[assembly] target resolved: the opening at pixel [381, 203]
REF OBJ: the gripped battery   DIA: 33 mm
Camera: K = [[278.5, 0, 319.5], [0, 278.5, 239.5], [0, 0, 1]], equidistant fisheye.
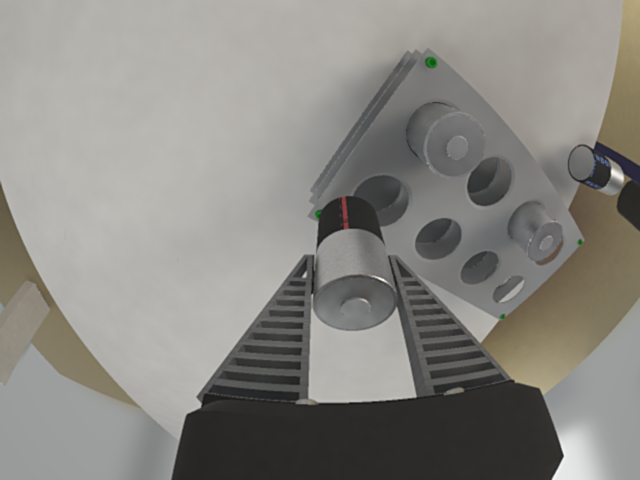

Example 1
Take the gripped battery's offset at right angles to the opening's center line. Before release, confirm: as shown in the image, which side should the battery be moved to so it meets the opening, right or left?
Right
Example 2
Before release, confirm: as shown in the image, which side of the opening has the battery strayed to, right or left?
Left
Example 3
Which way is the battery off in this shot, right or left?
It's off to the left.
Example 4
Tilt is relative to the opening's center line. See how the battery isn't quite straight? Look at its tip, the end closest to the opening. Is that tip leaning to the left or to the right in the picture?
Right
